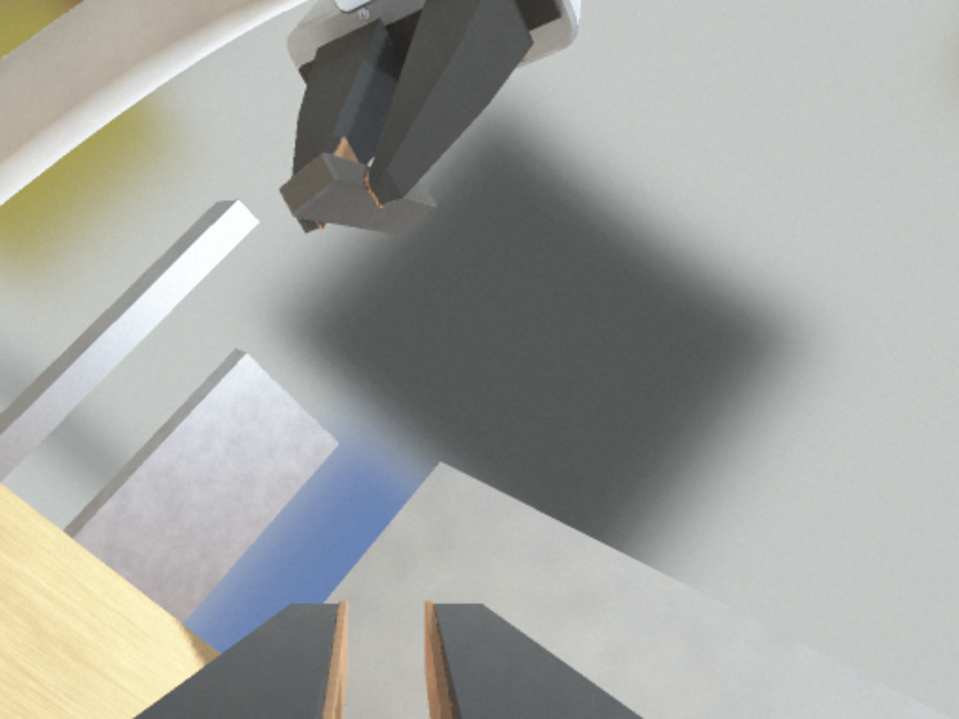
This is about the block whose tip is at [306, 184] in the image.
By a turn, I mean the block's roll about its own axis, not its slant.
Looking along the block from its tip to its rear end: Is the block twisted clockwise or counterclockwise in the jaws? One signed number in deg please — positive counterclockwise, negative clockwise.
16

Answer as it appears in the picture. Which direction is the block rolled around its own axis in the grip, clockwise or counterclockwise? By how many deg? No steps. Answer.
counterclockwise, 16 deg

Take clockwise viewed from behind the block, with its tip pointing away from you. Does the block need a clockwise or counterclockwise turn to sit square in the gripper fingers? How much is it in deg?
counterclockwise, 16 deg

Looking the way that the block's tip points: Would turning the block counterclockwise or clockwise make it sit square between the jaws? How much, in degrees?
counterclockwise, 16 deg
